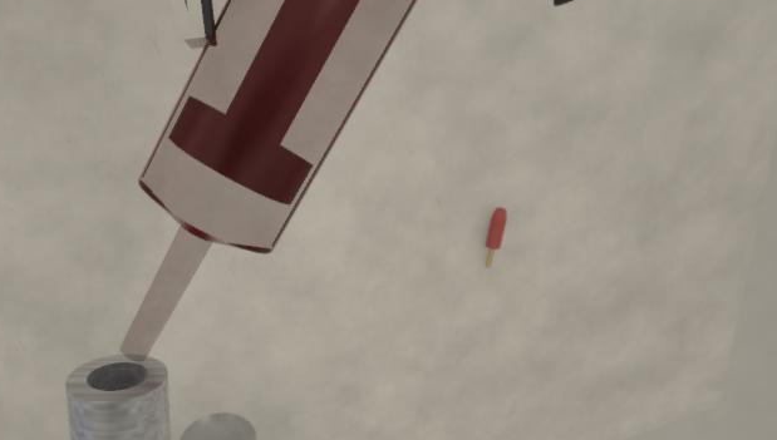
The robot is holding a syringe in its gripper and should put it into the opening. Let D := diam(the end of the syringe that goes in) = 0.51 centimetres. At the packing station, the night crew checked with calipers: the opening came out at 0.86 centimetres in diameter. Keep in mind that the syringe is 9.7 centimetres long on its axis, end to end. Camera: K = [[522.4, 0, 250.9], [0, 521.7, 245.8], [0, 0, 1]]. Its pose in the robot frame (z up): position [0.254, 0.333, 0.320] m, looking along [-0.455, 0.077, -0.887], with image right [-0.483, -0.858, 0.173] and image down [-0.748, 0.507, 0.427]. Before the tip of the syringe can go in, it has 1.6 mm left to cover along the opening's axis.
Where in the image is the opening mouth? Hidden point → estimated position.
(117,375)

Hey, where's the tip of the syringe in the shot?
(132,353)

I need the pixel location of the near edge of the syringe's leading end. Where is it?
(132,360)

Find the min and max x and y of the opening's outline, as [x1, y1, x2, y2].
[86, 362, 148, 390]

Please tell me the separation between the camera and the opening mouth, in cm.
7.9 cm

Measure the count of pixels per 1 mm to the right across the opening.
7.3

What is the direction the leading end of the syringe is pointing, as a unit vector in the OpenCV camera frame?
[-0.48, 0.85, 0.22]

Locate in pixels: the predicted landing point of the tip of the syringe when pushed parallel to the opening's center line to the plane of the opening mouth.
(133,362)

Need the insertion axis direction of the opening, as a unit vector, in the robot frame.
[-0.83, 0.51, 0.21]

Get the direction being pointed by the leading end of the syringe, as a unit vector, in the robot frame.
[-0.50, 0.86, 0.09]

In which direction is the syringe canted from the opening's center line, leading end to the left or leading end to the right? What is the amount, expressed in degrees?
left, 27.5°

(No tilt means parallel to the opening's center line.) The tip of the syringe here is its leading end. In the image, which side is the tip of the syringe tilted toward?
Left

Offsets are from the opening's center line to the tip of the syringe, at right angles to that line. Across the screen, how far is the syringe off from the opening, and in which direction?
2.3 mm to the right

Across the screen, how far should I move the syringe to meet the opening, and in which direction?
2.3 mm to the left

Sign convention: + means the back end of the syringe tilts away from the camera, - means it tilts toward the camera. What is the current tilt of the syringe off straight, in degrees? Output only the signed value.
-8.6

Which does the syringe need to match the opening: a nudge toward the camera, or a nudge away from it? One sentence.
It needs a nudge toward the camera.

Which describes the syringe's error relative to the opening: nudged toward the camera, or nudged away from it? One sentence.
It's nudged away from the camera.

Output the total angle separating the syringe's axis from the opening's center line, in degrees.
28.7°
